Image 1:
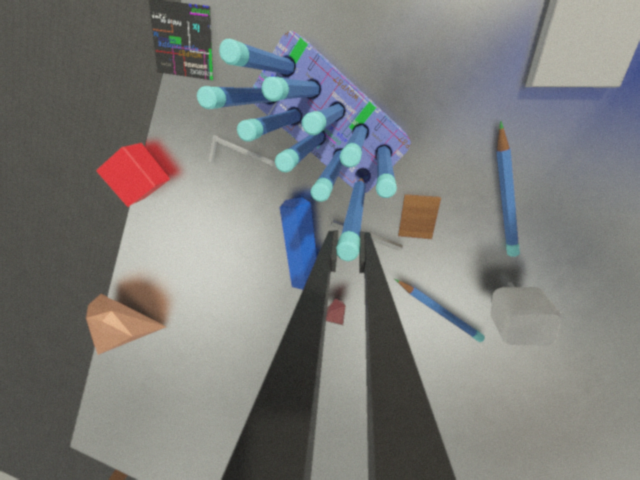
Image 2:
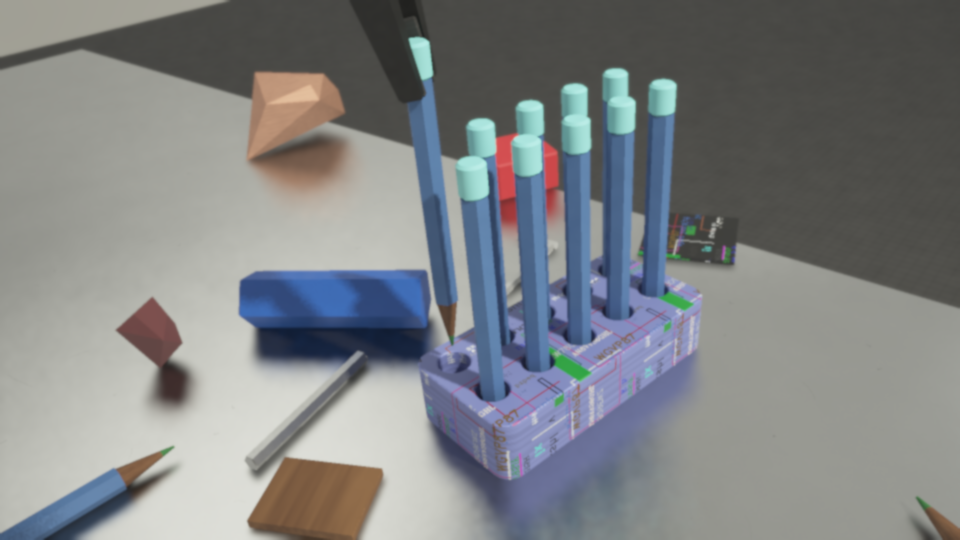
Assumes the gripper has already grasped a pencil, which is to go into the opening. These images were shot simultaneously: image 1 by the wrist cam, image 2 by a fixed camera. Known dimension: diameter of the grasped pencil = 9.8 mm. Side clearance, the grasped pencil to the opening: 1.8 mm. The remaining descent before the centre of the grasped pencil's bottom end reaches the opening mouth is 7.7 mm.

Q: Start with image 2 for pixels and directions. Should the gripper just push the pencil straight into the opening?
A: Yes. It's lined up and straight, so guide it straight in.
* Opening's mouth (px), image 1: (362, 176)
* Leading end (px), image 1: (361, 178)
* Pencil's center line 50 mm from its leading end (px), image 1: (357, 199)
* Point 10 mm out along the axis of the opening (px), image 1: (362, 179)
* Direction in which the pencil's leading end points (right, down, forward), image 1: [0.17, -0.45, 0.88]
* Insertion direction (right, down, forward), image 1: [0.17, -0.45, 0.88]
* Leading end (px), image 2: (452, 345)
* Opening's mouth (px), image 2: (454, 361)
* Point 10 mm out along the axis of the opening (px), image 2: (451, 341)
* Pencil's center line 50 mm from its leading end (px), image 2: (438, 235)
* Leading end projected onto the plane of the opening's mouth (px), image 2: (454, 360)
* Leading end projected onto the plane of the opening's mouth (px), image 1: (361, 176)

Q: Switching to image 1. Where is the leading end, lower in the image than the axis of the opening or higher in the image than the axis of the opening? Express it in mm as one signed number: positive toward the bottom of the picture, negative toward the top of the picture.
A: 0.2
